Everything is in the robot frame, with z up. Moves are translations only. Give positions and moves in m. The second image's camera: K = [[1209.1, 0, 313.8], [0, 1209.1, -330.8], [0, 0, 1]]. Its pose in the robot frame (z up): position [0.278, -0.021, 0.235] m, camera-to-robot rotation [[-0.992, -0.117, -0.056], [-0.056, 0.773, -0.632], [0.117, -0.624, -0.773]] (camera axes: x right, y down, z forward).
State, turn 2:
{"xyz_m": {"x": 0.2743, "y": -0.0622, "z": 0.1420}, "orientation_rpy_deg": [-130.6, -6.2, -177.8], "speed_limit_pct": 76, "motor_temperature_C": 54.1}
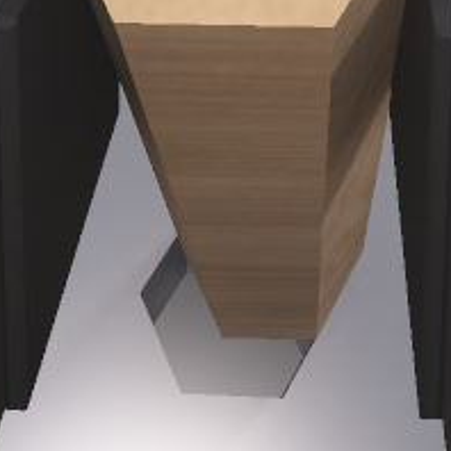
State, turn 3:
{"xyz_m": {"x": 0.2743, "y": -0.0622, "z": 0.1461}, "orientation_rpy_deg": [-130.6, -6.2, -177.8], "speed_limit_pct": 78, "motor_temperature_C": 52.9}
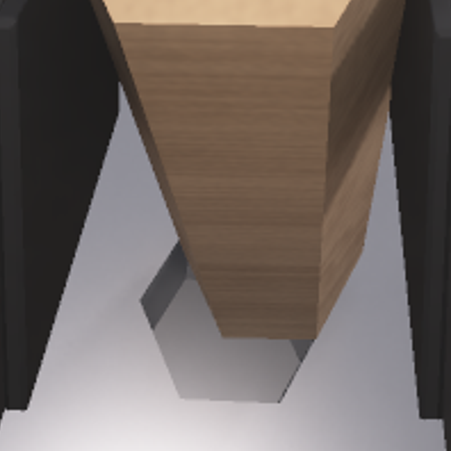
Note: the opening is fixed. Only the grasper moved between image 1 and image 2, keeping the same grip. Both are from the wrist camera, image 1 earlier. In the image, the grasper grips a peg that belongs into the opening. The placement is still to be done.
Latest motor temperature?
52.9 C
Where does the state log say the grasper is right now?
{"x": 0.2743, "y": -0.0622, "z": 0.1461}
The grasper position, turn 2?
{"x": 0.2743, "y": -0.0622, "z": 0.1420}
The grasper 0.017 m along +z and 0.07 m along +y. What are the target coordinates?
{"x": 0.2743, "y": 0.0078, "z": 0.1631}
